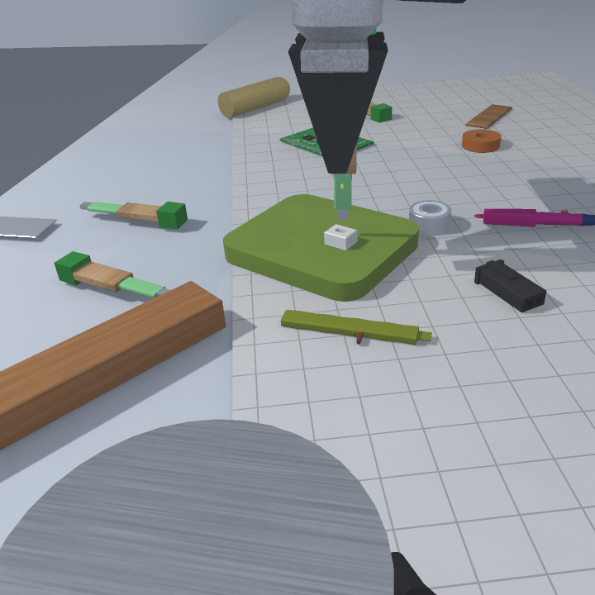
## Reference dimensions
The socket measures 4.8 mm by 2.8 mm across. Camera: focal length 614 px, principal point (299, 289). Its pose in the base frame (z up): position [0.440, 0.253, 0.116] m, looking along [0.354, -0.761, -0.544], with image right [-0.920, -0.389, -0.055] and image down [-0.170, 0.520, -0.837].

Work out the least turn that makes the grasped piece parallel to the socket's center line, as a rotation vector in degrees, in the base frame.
[13, 6, 0]

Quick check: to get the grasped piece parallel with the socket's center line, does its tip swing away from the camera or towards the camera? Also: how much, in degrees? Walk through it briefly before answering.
If it were straight, the grasped piece would be seen about 64° from end-on
It's seen about 49° from end-on
Its rear end leans 64 - 49 = 15° towards the camera, so its tip points away from the camera
Final answer: Towards, 15 degrees

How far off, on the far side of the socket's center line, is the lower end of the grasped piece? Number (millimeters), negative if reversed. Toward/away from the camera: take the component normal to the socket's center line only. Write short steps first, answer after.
Tip at (342, 218), socket at (340, 230)
Gap along the axis ≈ 3.0 mm
Pushed straight in, it lands at (343, 224)
Its miss has a component of 6.3 px away from the camera
Scale that way ≈ 1.06 px/mm
Offset = 6.3 / 1.06 = 5.9 mm
Final answer: 5.9

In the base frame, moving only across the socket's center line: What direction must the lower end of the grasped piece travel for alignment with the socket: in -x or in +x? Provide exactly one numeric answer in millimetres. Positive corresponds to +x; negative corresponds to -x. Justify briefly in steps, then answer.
Move right ≈ -1.1 mm, along [-0.94, -0.34, 0.00]
Move away from the camera ≈ -5.9 mm, along [0.34, -0.94, 0.00]
x: -1.1 × -0.94 + -5.9 × 0.34 = -1.0 mm
Final answer: -1.0

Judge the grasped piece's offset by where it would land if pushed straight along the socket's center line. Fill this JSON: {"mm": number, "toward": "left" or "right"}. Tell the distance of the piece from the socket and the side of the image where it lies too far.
{"mm": 1.1, "toward": "right"}

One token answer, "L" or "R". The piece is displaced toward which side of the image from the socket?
R

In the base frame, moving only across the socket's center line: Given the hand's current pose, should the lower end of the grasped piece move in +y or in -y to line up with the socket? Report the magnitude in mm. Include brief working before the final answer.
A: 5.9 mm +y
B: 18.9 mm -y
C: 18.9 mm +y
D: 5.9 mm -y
Move right ≈ -1.1 mm, along [-0.94, -0.34, 0.00]
Move away from the camera ≈ -5.9 mm, along [0.34, -0.94, 0.00]
y: -1.1 × -0.34 + -5.9 × -0.94 = 5.9 mm
Final answer: A

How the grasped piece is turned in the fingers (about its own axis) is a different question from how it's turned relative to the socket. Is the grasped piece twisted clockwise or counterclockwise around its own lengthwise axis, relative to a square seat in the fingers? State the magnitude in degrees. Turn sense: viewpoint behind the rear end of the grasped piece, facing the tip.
Can't tell exactly from this view: probably between 32 degrees clockwise and 14 degrees counterclockwise. A closer look or another angle would help.

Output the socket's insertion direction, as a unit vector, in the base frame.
[0.00, 0.00, -1.00]

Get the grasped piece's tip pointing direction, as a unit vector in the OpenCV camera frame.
[0.05, 0.67, 0.74]

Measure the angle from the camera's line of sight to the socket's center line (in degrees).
62 degrees

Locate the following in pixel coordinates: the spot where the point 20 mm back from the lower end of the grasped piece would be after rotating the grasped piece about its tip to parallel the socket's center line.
(342, 175)
